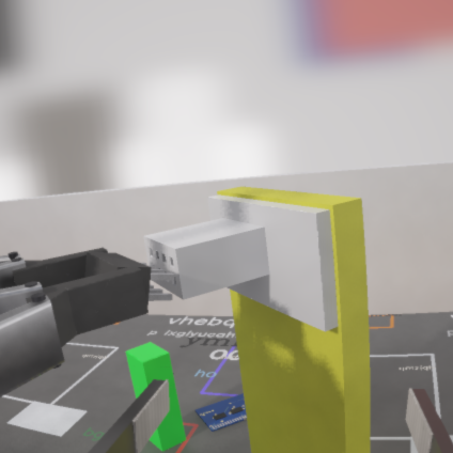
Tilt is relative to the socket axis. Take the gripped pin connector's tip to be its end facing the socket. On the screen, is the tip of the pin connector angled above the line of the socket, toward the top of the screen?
No
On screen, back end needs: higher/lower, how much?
Lower, 13°
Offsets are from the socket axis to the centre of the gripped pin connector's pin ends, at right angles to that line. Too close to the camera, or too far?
Too close.
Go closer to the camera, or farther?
Farther.
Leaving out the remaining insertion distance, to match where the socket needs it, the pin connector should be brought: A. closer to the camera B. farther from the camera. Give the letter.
B
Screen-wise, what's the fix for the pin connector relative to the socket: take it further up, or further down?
Take it further up on the screen.
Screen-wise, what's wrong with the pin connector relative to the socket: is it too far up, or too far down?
It's too far down on the screen.
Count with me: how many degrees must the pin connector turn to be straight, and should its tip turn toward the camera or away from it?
11 degrees, toward the camera.
